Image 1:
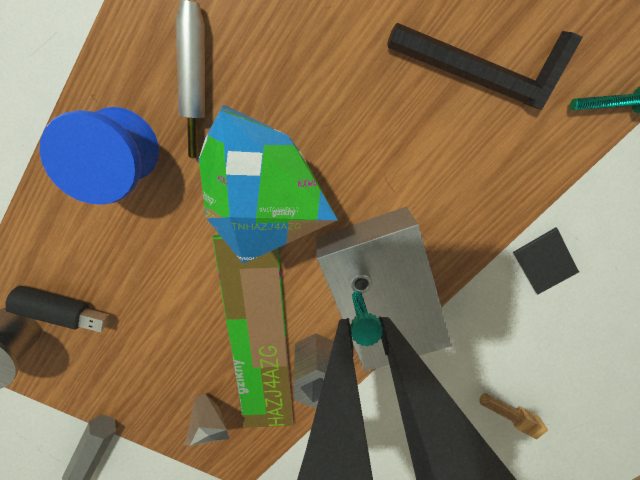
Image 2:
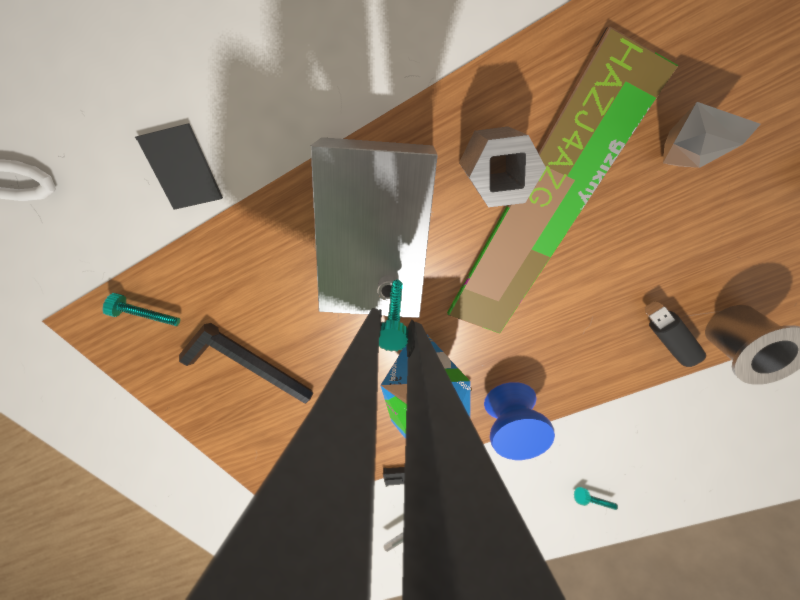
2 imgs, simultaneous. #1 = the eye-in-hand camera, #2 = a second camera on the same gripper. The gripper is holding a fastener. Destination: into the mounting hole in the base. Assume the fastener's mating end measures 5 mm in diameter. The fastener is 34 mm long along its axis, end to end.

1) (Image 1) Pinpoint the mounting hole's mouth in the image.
(361,284)
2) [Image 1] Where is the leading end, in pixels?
(357,295)
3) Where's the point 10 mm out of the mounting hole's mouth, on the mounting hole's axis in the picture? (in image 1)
(364,297)
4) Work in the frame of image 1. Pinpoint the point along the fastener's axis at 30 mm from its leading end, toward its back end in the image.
(365,327)
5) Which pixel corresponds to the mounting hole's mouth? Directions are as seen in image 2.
(388,291)
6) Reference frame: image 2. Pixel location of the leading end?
(397,283)
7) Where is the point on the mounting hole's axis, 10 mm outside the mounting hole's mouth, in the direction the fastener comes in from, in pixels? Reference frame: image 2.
(388,303)
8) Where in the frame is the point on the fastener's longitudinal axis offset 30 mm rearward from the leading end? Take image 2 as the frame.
(392,332)
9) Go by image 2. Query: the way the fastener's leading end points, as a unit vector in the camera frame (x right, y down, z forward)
[0.06, -0.64, 0.77]
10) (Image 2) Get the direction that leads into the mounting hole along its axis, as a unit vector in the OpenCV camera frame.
[0.00, -0.51, 0.86]
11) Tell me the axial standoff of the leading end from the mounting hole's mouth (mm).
0.5 mm
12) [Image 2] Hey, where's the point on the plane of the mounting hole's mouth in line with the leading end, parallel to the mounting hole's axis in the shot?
(397,283)
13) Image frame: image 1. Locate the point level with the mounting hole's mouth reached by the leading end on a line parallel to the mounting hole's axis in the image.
(356,295)
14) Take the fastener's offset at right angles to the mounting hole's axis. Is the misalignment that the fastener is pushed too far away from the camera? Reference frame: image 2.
No
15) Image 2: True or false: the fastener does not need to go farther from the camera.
False
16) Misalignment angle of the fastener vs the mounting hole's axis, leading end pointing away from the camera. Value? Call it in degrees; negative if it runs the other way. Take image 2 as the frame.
-9.3
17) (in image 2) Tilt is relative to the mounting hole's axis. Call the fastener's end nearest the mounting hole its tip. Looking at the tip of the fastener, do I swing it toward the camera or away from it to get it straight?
Away
